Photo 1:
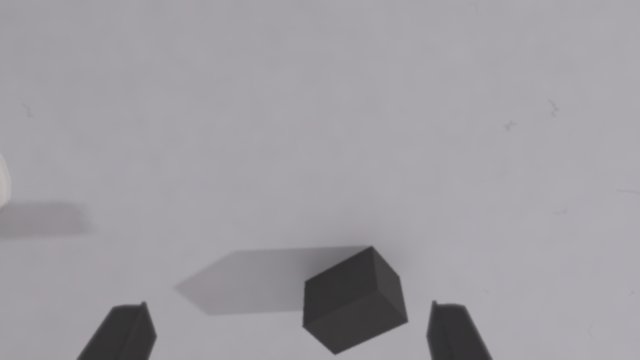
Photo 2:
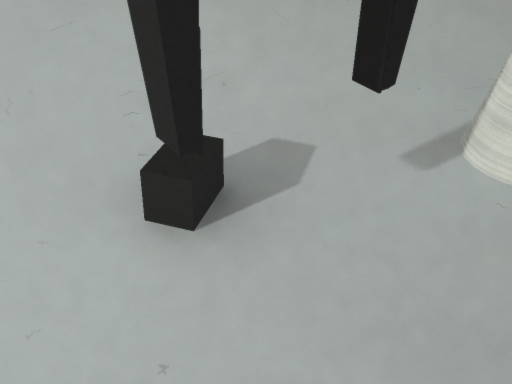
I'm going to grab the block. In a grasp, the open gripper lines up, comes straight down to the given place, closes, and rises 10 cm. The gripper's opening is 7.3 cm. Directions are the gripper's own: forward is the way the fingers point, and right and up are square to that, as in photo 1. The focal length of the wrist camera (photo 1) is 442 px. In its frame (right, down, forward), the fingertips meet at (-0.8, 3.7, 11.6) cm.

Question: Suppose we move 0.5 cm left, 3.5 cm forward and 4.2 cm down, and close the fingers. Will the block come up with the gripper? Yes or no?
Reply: No

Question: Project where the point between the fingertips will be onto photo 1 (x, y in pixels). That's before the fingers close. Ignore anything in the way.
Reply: (288, 319)

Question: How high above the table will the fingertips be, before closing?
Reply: 1.3 cm
